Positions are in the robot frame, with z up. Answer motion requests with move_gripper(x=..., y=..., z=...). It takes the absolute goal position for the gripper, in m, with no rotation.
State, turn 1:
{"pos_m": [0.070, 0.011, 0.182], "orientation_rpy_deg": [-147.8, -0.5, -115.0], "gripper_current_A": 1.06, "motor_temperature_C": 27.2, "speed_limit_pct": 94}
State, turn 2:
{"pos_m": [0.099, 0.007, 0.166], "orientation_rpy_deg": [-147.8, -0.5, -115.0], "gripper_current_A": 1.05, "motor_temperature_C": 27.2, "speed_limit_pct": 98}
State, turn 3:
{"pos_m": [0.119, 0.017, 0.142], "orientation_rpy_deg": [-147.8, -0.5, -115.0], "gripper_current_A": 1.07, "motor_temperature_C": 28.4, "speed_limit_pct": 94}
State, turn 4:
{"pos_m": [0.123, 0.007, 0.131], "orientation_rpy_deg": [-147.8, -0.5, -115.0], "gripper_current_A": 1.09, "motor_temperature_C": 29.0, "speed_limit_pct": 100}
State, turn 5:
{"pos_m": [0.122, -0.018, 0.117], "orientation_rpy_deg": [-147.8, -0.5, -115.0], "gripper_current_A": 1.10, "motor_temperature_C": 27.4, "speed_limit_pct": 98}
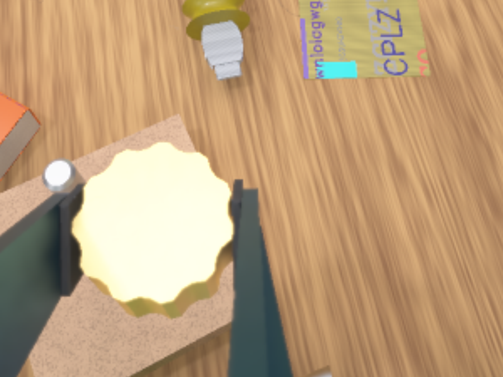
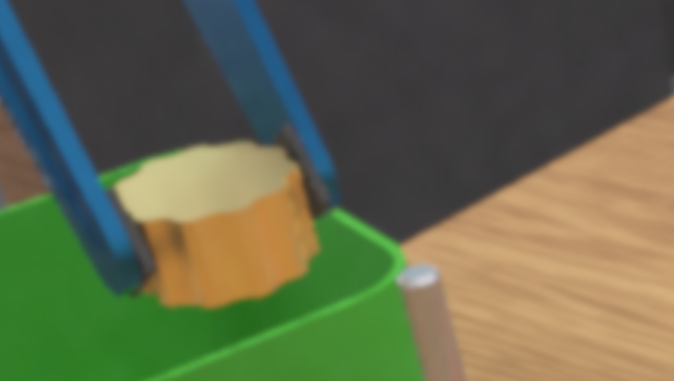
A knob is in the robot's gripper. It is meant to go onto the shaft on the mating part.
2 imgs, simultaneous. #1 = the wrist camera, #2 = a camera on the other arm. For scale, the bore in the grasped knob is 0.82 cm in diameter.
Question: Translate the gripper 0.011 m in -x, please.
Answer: move_gripper(x=0.111, y=-0.018, z=0.117)

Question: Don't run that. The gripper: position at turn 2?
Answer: [0.099, 0.007, 0.166]
